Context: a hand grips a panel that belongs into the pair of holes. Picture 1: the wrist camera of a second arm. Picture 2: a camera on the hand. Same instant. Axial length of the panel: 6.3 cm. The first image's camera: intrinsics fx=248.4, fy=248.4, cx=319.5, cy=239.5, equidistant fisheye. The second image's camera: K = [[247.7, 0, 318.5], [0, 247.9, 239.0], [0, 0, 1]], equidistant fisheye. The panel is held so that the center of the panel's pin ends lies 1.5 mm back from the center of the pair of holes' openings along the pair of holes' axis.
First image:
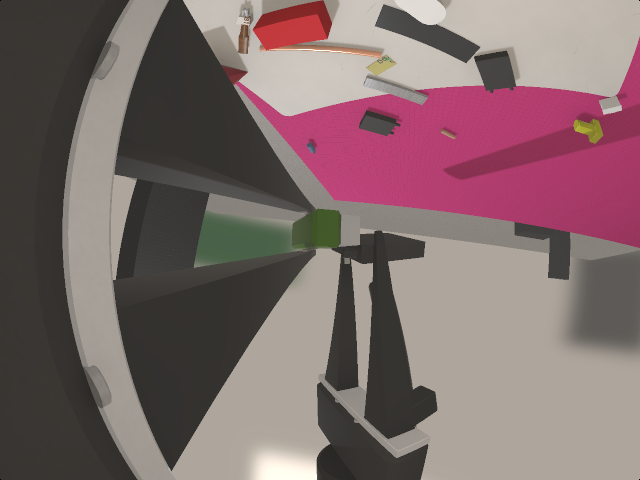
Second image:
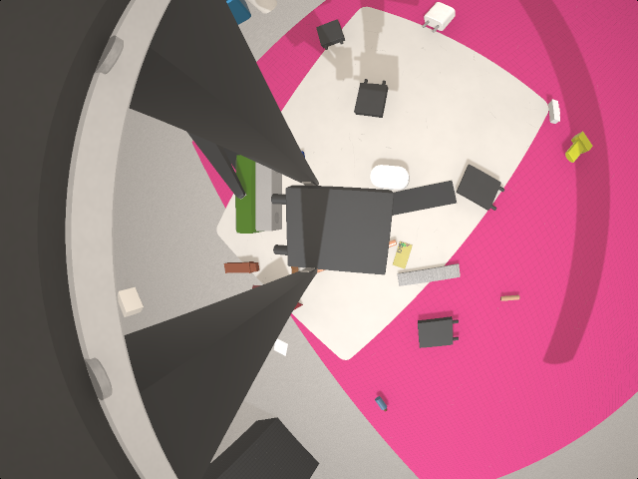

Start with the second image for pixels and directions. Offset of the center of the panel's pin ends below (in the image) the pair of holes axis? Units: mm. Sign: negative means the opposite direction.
18.4
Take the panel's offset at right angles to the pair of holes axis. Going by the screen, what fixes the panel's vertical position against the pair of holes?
Bring it higher
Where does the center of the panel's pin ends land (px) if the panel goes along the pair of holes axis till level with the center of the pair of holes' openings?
[271, 224]
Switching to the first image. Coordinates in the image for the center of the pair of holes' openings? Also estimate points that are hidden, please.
[342, 234]
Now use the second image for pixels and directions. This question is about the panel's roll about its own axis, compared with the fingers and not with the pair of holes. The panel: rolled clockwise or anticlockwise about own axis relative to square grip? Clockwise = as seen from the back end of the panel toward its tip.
anticlockwise
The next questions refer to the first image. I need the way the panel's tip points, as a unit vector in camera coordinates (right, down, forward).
[-0.92, 0.04, -0.38]
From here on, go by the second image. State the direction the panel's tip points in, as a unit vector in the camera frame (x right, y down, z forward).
[-0.98, -0.08, 0.17]
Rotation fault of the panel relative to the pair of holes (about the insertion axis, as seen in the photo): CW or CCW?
CCW
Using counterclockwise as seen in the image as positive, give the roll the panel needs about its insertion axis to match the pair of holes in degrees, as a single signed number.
-13
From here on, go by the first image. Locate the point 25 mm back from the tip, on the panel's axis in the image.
[364, 246]
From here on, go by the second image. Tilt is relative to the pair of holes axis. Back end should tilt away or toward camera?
toward
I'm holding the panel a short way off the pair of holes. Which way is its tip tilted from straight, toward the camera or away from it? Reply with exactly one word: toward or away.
toward
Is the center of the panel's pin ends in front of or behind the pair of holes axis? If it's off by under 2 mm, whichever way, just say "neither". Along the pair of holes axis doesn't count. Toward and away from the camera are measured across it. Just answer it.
in front
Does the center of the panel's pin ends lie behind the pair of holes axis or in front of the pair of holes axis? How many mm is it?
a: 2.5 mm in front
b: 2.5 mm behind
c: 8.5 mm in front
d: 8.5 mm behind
c
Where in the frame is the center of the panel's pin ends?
[273, 224]
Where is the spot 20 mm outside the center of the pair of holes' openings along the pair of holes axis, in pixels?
[309, 191]
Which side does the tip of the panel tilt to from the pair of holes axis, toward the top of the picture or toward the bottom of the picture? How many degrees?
3° up
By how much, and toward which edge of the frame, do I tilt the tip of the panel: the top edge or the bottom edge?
3° toward the bottom edge
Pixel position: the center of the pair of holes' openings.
[276, 192]
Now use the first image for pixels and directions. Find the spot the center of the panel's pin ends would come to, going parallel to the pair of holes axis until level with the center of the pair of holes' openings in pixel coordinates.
[330, 248]
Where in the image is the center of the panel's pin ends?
[332, 248]
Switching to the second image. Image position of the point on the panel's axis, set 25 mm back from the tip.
[317, 227]
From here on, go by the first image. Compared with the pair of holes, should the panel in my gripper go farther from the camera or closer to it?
It should go closer to the camera.
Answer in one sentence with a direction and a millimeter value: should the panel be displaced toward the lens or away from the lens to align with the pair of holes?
It should be displaced 17.9 mm toward the lens.
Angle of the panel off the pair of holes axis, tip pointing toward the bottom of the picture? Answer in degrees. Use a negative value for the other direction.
5
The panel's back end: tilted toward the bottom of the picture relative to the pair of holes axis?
no
